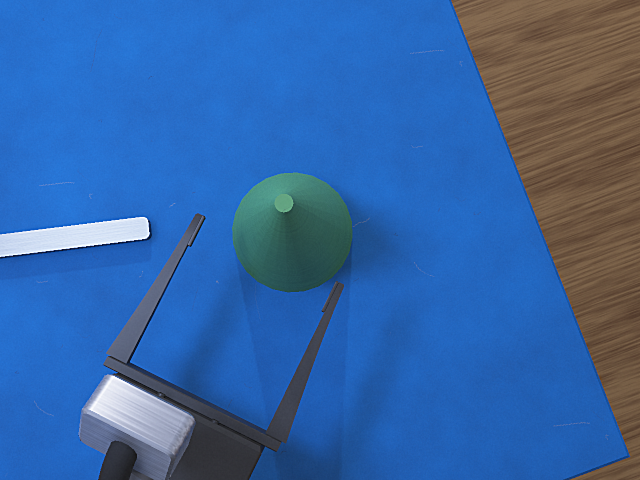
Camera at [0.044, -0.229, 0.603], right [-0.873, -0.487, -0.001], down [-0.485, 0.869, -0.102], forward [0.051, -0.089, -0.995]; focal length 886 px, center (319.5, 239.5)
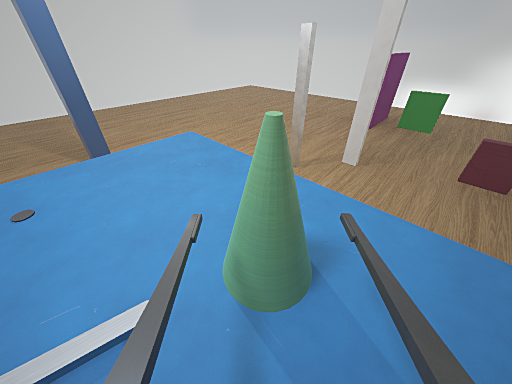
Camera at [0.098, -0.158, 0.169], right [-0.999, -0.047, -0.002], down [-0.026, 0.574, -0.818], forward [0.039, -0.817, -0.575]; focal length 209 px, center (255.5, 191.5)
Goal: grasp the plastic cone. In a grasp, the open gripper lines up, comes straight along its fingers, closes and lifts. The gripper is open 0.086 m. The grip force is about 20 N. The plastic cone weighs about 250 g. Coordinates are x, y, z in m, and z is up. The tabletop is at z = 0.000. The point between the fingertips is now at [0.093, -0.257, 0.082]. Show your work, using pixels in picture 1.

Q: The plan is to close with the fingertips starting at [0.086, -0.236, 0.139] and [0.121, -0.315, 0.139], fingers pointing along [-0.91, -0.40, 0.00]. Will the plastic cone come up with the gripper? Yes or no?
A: Open fingertips: [257, 279] and [273, 119]
Their height above the table: 0.139 m
Way in: clear.
Between the pads: nothing. They close 0.005 m short of it.
Answer: No
